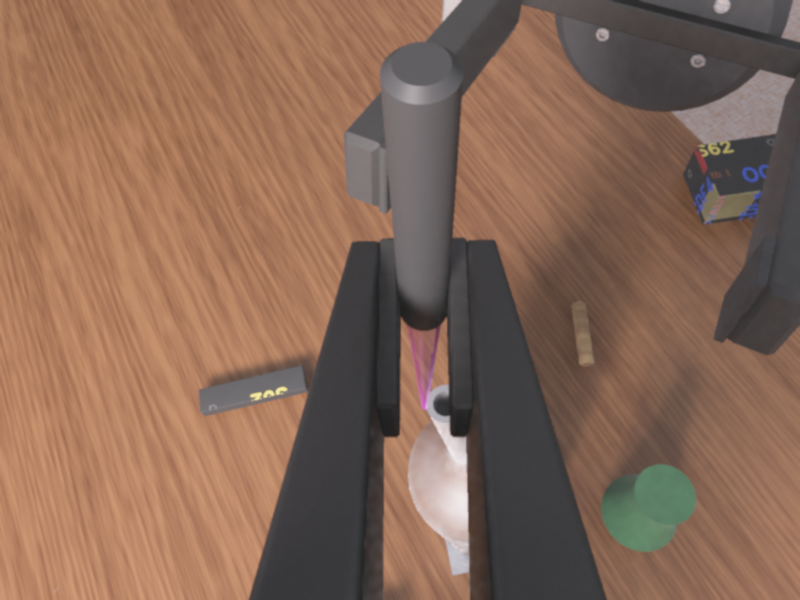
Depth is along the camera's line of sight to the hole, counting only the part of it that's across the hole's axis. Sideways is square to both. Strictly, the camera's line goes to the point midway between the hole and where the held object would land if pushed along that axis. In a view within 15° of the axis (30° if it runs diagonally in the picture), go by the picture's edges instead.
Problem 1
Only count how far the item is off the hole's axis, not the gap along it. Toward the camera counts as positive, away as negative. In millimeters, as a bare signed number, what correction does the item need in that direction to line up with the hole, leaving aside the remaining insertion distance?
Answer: -4.4

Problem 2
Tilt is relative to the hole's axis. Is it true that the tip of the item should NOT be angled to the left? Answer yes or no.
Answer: yes

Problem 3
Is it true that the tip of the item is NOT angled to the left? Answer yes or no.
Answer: no

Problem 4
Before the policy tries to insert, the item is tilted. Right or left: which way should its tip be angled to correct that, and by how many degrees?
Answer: Right, 8 degrees

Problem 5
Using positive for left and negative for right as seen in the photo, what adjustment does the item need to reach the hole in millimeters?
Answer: -4.6 mm

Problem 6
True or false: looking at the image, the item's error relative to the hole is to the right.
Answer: False
